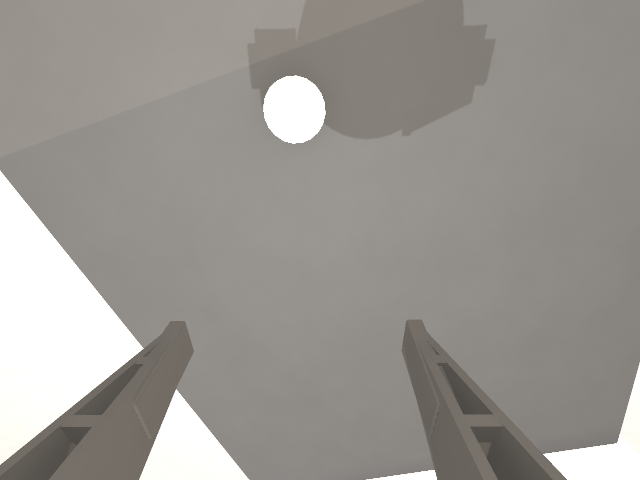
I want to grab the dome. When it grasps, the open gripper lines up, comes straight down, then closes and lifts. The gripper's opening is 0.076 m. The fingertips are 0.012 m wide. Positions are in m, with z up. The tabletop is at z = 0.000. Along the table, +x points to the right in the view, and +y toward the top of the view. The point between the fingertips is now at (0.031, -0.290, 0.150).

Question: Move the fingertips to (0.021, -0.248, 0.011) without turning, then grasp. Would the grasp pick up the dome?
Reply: No.

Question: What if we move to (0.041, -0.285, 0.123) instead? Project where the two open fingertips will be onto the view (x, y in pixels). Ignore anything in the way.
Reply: (238, 280) and (413, 279)

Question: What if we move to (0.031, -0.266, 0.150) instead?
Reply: (175, 279) and (413, 278)

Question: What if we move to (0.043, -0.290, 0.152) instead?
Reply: (221, 341) and (439, 340)

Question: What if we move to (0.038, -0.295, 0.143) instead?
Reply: (218, 331) and (414, 330)

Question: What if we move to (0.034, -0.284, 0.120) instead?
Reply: (222, 274) and (395, 272)

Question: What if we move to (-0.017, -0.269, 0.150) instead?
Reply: (31, 287) and (264, 285)

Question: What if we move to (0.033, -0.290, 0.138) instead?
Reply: (209, 313) and (401, 312)
